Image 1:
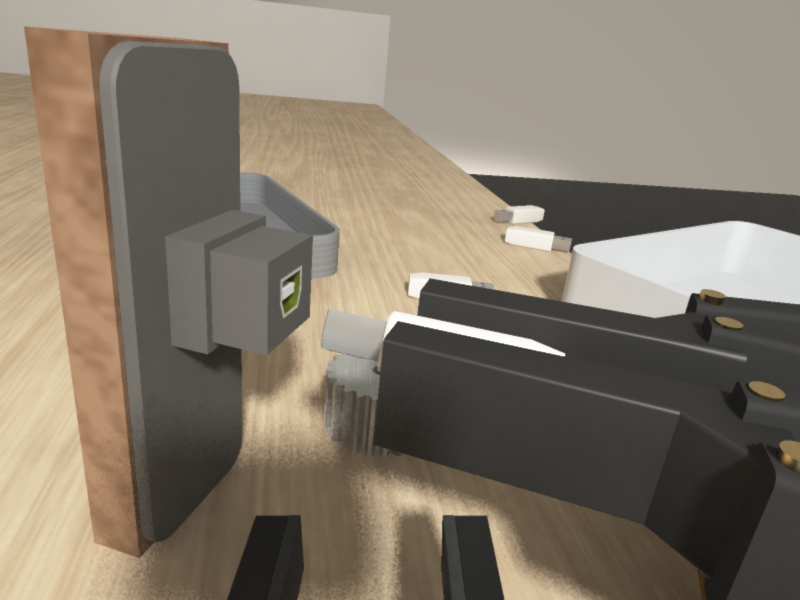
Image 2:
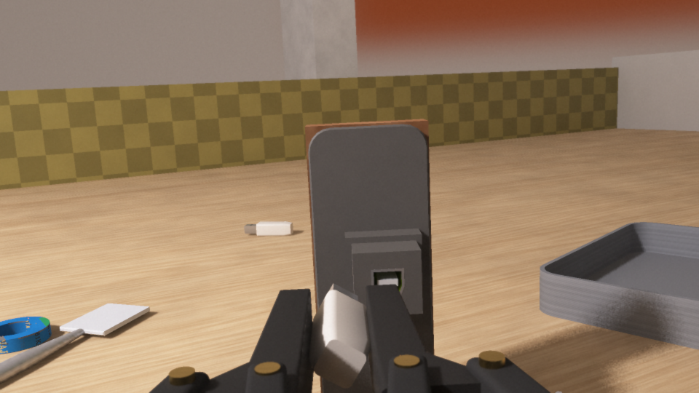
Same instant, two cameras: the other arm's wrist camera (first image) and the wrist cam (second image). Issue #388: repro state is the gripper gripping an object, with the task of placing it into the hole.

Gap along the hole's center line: 15.5 mm
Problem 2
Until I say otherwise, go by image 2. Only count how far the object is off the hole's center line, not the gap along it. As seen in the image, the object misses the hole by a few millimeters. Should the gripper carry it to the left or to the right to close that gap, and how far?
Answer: To the right, 15.1 mm
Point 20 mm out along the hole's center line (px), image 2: (393, 305)
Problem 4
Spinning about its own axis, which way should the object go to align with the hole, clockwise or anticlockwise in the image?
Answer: It should go anticlockwise.
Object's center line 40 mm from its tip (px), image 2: (340, 358)
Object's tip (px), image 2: (339, 299)
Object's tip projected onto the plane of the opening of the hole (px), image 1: (256, 314)
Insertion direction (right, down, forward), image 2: [-0.01, -0.18, 0.98]
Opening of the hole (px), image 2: (387, 283)
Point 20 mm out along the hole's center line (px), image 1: (376, 310)
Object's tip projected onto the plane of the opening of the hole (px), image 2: (339, 283)
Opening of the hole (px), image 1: (291, 292)
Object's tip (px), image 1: (329, 330)
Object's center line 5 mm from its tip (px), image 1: (354, 336)
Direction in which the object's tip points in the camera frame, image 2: [-0.01, -0.18, 0.98]
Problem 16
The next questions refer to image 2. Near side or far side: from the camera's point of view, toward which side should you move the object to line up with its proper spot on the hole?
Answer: Far side
